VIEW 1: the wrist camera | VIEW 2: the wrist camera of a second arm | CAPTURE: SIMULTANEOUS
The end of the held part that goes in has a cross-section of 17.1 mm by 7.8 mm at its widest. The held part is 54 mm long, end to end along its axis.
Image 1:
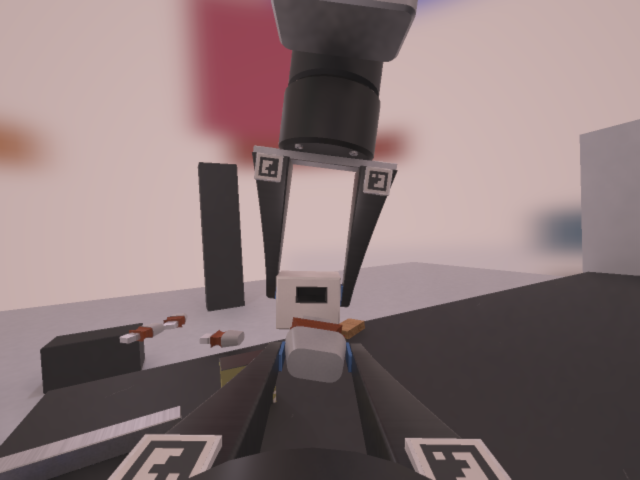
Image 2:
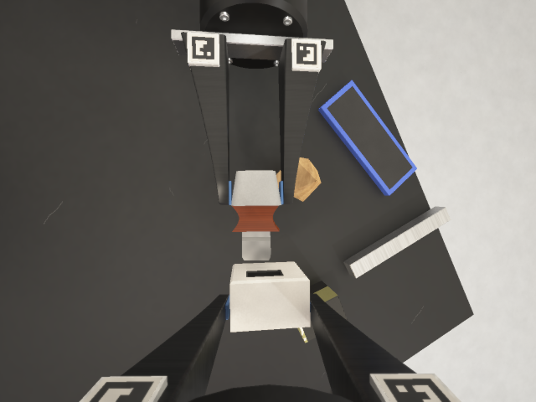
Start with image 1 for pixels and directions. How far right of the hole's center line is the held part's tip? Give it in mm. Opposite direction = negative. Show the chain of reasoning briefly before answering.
Tip at (316, 322), hole at (311, 295)
Gap along the axis ≈ 4.0 mm
Pushed straight in, it lands at (316, 320)
Its miss has a component of 5.8 px right
Scale that way ≈ 1.58 px/mm
Offset = 5.8 / 1.58 = 3.7 mm
Answer: +3.7
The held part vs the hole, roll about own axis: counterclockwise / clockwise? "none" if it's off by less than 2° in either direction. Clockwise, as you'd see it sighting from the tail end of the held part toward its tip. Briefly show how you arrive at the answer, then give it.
Across its tip, its midline runs from (304, 320) to (328, 324)
Matched to the hole, that would run from (303, 322) to (328, 323)
So it's rolled about 8° clockwise
Answer: Clockwise
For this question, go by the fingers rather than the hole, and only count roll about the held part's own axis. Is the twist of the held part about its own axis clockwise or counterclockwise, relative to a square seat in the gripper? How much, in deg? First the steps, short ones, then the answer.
Across its tip, its midline runs from (304, 320) to (328, 324)
Square in the fingers, that would run from (303, 322) to (328, 323)
So it's rolled about 8° clockwise
Answer: Clockwise, 8°
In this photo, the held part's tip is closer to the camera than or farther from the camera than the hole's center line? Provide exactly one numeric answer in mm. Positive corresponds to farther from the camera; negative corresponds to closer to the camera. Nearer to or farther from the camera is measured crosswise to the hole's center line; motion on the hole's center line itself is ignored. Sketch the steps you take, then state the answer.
Image 1: tip at (316, 322), hole at (311, 295)
Image 2: tip at (256, 258), hole at (264, 273)
Let g be the gap along the axis, d the offset away from image 1's camera, and s the offset to the right in image 1
s ≈ 3.7 mm
In image 1 it looks 16.6 mm out along the axis: 0.24 g + 0.97 d - 0.04 s = 16.6
In image 2 it looks 8.7 mm out along the axis: 0.95 g + 0.3 d - 0.02 s = 8.7
Solving: g = 4.1 mm, d = 16.3 mm
Answer: +16.3
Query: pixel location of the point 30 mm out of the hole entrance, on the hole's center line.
(310, 308)
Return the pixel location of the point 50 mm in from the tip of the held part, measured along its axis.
(315, 361)
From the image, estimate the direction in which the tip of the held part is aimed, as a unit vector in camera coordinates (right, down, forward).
[-0.01, -0.05, 1.00]
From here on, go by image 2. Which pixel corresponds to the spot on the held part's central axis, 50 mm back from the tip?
(256, 178)
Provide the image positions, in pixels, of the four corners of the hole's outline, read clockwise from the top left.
(247, 271), (279, 270), (282, 275), (248, 276)
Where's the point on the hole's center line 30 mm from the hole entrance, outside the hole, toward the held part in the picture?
(263, 219)
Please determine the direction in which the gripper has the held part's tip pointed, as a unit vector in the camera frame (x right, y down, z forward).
[0.01, 1.00, 0.01]
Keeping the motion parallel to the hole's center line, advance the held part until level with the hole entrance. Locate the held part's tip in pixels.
(256, 265)
